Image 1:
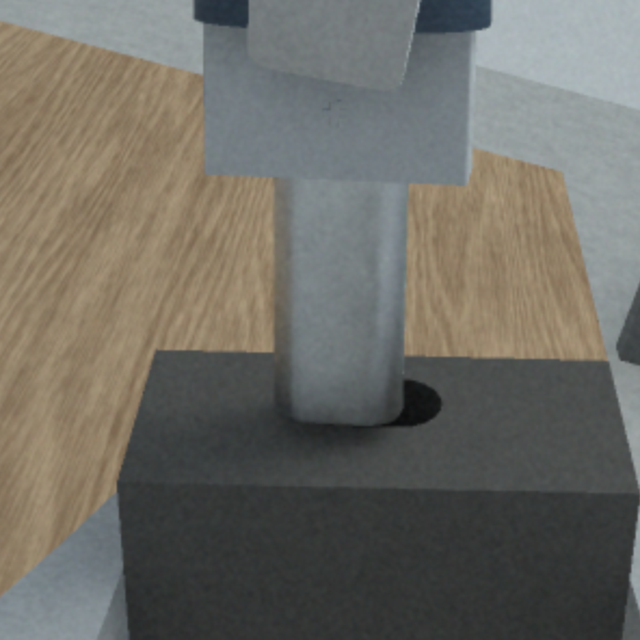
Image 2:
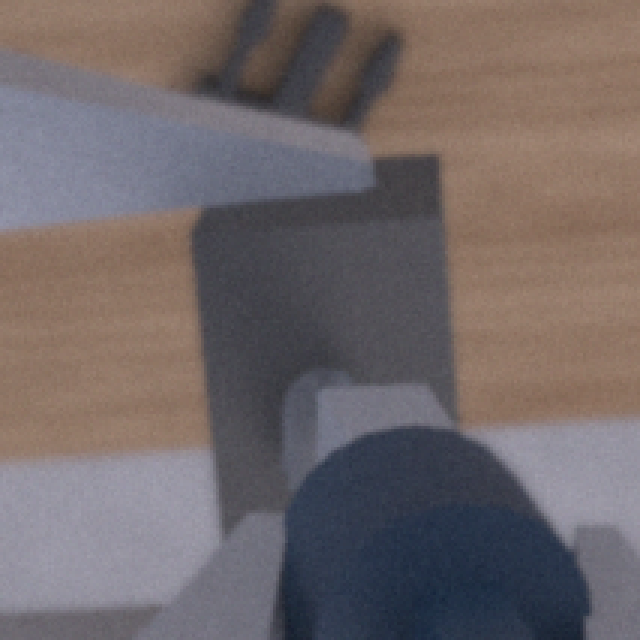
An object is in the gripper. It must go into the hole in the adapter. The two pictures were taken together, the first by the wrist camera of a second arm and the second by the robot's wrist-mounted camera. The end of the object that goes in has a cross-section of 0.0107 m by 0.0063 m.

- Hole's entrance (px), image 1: (372, 401)
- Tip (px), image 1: (337, 411)
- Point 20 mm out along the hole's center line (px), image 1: (376, 185)
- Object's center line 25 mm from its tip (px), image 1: (341, 108)
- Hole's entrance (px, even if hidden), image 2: (361, 457)
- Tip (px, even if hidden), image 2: (322, 431)
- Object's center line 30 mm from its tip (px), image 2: (399, 583)
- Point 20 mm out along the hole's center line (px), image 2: (349, 562)
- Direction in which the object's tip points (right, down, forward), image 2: [-0.22, -0.20, 0.95]
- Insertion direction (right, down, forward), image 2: [0.01, -0.23, 0.97]
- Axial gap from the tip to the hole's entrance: 0.0009 m
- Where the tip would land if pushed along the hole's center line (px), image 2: (323, 427)
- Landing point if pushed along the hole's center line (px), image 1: (337, 420)
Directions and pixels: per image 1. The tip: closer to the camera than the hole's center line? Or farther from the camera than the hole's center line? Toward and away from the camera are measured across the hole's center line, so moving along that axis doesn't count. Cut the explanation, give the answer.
Closer
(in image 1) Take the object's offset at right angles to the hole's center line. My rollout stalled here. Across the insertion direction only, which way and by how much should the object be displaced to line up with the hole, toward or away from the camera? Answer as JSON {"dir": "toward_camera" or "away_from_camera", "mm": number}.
{"dir": "away_from_camera", "mm": 2.8}
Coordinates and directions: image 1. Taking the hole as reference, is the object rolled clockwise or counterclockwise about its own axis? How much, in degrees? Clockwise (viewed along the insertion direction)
Clockwise, 6°
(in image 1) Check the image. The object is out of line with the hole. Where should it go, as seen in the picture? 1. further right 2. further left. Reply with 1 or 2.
1
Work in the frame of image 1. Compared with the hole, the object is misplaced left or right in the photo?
Left
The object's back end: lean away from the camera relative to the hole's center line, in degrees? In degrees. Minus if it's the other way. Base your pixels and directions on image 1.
13
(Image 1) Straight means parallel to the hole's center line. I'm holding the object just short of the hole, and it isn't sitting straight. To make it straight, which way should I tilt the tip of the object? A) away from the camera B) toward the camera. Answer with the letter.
A
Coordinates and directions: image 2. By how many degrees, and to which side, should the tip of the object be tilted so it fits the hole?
13° to the right
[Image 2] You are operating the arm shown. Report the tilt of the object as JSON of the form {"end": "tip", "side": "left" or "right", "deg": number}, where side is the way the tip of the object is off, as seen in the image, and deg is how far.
{"end": "tip", "side": "left", "deg": 13}
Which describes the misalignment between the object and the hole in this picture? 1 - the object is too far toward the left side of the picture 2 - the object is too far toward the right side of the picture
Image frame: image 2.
1
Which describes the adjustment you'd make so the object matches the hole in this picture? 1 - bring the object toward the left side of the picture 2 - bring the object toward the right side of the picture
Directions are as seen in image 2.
2
